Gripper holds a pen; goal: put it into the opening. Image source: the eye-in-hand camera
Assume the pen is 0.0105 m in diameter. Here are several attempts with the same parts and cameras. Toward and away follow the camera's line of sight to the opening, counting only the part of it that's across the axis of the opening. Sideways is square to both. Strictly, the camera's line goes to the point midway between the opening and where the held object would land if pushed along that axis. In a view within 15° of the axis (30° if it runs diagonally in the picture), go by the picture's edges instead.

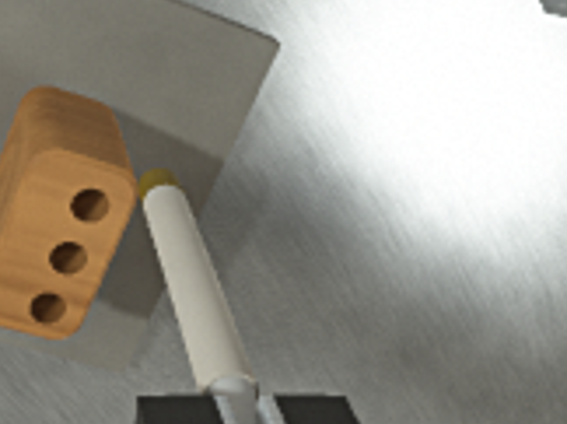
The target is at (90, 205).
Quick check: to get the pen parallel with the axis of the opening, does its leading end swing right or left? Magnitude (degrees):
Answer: 0°

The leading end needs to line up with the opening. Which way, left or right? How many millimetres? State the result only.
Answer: 18.8 mm left

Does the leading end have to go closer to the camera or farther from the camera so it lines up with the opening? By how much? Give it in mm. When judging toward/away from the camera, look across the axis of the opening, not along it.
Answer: 11.2 mm farther

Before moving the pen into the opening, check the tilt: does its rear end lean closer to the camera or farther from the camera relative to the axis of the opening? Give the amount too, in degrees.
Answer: 0°
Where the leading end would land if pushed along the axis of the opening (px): (146, 152)

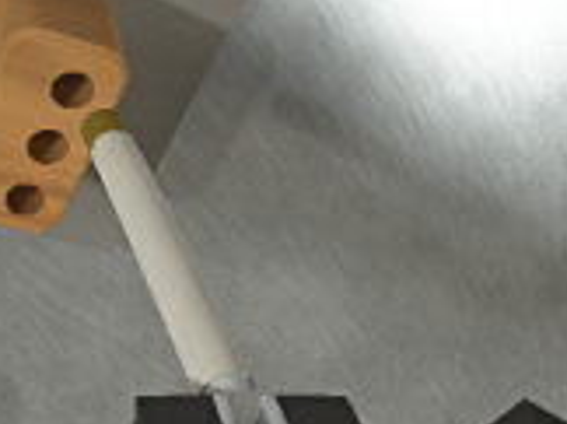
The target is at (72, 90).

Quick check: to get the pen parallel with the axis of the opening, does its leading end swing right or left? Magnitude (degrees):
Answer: 9° right

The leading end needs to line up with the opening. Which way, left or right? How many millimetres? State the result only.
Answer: 5.5 mm left

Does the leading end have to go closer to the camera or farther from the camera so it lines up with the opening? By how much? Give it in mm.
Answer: 5.4 mm closer

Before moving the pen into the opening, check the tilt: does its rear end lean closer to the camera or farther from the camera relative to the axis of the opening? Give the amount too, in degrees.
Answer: 2° farther
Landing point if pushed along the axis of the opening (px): (97, 105)

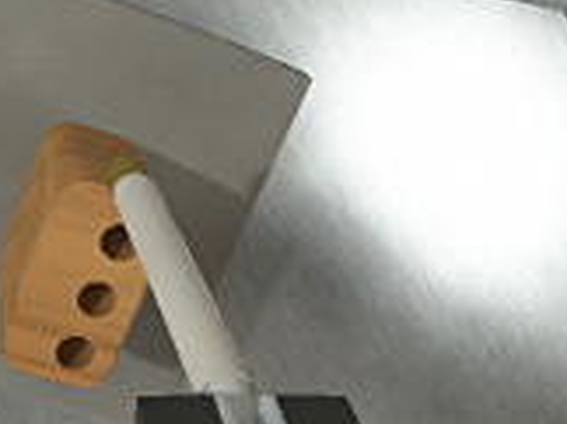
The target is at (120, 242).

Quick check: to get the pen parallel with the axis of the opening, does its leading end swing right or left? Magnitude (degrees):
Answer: 3° right

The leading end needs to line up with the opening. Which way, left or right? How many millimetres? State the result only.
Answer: 6.7 mm left

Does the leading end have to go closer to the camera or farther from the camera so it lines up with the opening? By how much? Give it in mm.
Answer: 19.7 mm farther

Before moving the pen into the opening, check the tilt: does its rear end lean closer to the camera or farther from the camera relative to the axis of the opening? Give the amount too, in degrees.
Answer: 8° farther
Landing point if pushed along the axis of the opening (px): (123, 168)

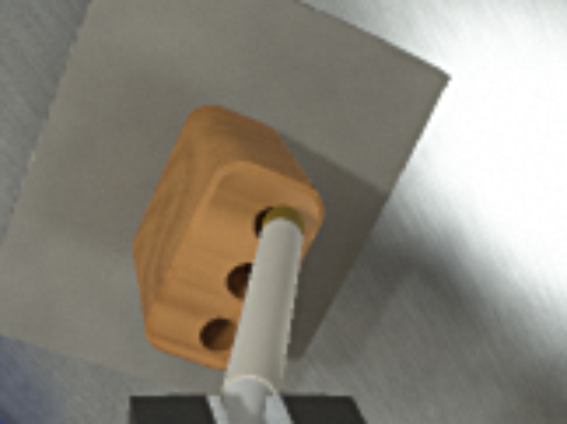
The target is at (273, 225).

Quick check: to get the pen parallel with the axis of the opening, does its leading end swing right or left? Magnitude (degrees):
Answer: 13° left

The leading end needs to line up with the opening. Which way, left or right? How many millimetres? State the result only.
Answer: 2.8 mm left

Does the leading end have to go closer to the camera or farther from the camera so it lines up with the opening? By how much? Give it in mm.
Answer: 1.0 mm farther

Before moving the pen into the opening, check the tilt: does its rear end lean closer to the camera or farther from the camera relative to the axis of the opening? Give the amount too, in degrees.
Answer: 8° closer
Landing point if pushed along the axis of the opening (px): (281, 217)

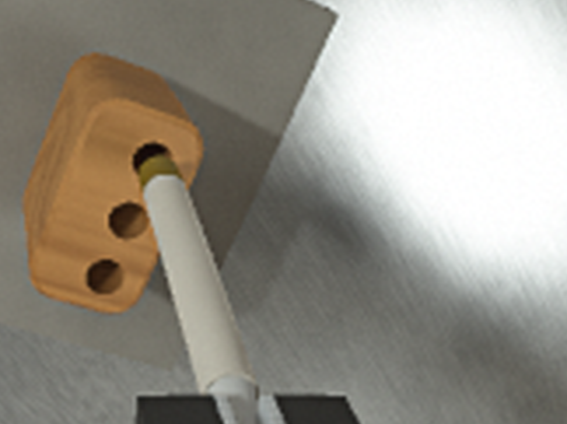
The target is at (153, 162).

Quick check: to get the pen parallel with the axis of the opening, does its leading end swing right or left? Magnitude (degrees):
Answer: 3° left

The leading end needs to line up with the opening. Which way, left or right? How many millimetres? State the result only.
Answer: 0.0 mm

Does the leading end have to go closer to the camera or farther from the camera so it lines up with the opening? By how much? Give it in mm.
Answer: 0.0 mm

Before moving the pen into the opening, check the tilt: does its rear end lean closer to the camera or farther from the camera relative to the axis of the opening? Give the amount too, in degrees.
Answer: 6° farther
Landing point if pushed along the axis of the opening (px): (152, 162)

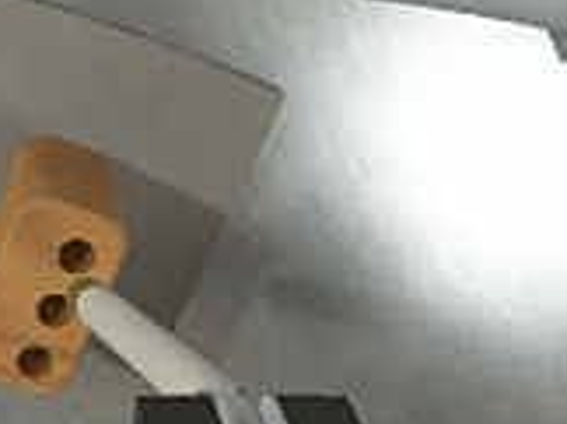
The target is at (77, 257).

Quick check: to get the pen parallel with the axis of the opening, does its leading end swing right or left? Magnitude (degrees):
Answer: 15° right

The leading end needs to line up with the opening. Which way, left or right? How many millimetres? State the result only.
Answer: 1.2 mm left

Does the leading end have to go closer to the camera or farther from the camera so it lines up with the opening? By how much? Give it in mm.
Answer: 5.2 mm closer

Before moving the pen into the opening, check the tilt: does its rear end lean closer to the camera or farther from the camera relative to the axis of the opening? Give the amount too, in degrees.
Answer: 14° closer
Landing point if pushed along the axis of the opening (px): (82, 274)

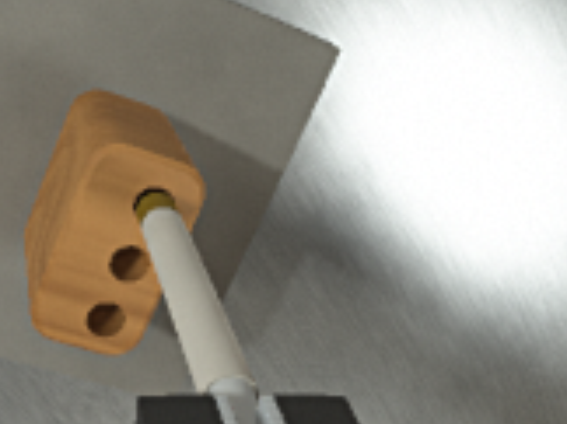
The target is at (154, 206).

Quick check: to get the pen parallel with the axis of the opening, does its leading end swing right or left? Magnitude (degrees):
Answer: 0°

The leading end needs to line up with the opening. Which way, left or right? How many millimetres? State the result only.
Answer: 0.0 mm

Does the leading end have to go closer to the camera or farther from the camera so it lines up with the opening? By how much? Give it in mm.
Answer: 0.0 mm

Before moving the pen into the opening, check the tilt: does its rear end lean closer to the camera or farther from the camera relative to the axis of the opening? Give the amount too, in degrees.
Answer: 0°
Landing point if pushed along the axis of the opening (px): (154, 206)

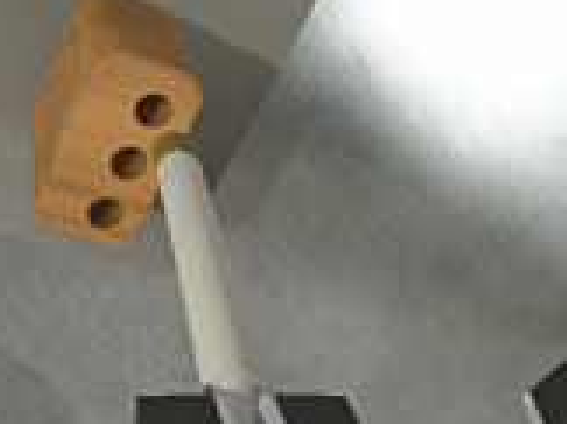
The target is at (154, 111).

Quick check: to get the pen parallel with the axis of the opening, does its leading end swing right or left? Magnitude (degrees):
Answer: 2° left

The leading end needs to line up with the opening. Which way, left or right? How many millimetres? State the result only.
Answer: 1.8 mm left

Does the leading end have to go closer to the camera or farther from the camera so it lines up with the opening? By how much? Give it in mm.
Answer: 3.4 mm farther
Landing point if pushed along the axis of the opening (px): (156, 98)
